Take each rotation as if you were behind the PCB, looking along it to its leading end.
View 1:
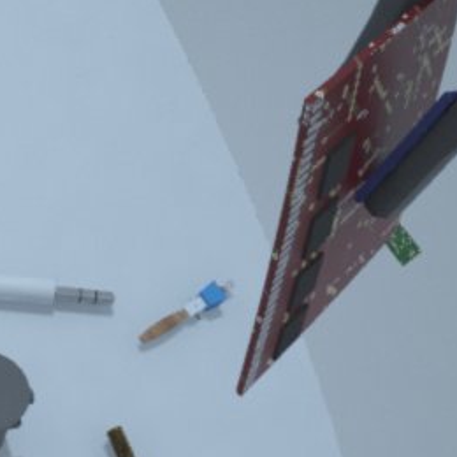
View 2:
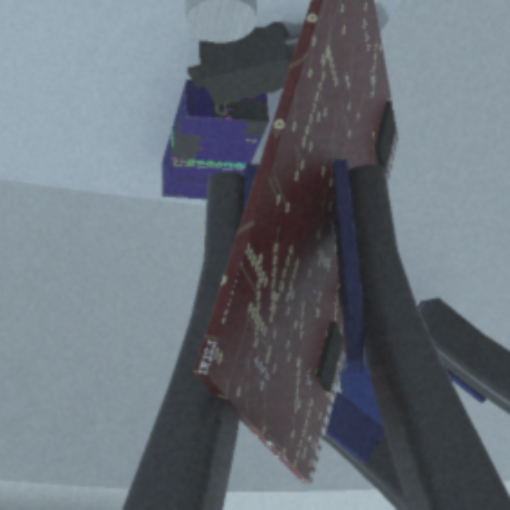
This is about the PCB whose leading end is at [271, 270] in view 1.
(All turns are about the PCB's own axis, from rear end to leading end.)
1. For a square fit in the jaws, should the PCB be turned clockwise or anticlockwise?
Anticlockwise
